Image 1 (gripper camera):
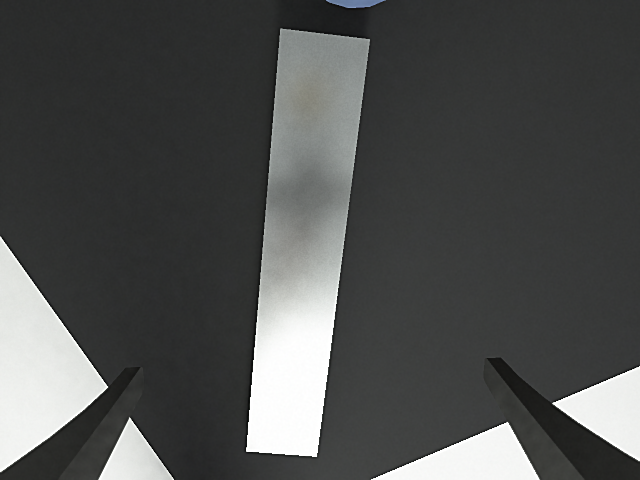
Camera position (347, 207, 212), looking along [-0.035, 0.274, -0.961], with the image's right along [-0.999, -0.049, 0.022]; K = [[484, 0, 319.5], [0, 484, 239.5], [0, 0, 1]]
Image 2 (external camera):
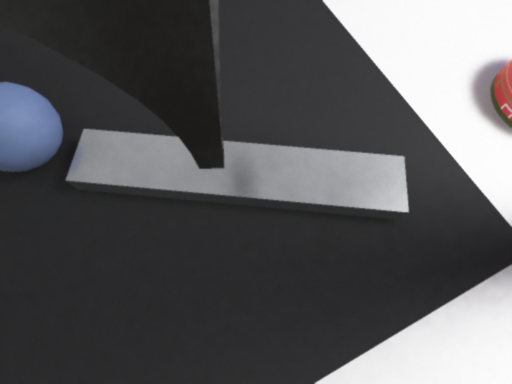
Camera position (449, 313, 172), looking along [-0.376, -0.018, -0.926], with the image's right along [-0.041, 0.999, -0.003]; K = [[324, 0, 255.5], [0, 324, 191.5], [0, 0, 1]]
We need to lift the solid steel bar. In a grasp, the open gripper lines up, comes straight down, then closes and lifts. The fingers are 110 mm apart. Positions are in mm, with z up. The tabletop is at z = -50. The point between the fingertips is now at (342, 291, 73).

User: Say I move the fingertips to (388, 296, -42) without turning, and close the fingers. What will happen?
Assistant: A finger hits the solid steel bar on the way in.

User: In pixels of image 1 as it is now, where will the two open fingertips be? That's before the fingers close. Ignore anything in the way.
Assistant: (128, 266) and (328, 261)

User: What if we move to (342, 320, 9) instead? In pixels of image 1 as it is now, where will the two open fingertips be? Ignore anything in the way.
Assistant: (191, 356) and (427, 350)

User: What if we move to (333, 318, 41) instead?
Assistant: (194, 392) and (467, 385)
